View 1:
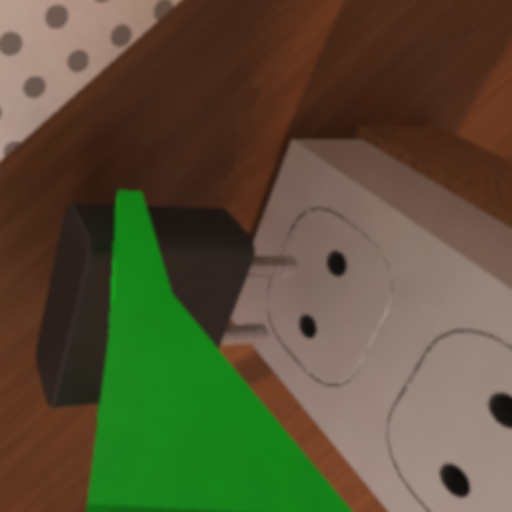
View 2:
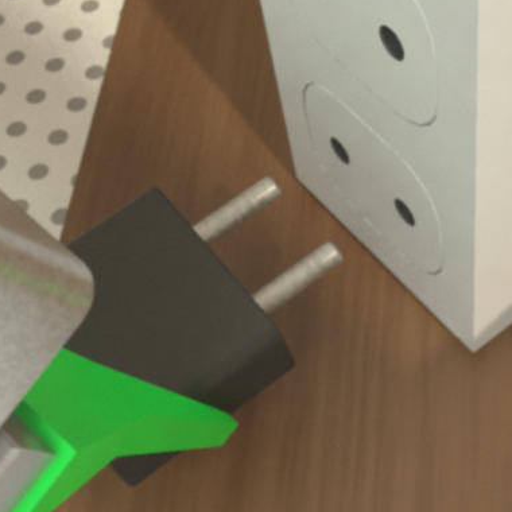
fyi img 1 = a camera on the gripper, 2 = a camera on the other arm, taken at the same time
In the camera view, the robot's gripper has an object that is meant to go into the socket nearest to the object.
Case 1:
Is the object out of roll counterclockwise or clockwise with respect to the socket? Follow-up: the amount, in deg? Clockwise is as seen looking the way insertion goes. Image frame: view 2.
1 degree counterclockwise
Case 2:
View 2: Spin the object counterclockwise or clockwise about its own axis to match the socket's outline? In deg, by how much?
1 degree clockwise
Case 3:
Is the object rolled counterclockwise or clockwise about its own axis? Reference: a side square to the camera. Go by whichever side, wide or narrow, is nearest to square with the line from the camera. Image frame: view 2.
Counterclockwise
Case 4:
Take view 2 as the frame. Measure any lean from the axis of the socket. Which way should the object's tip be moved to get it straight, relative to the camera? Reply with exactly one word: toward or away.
away
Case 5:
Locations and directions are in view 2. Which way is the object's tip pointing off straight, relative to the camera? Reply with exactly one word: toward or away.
toward
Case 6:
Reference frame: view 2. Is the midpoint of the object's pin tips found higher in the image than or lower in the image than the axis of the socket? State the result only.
Higher
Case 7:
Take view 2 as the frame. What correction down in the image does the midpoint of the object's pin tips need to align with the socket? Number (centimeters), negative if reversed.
0.13
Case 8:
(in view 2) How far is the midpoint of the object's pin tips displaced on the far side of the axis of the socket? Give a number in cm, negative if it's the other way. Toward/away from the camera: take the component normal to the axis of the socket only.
0.02
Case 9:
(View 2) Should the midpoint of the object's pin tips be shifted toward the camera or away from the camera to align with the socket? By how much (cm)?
0.02 cm toward
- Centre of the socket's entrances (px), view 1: [321, 295]
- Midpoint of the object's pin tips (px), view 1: [277, 300]
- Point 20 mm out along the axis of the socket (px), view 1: [254, 305]
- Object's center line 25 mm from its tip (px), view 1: [179, 304]
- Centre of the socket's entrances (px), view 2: [371, 181]
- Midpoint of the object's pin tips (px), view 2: [305, 217]
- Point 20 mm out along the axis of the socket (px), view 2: [283, 239]
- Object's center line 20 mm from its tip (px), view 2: [212, 282]
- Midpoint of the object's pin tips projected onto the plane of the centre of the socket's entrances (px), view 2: [367, 175]
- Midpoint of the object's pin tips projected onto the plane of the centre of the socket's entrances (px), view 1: [324, 293]
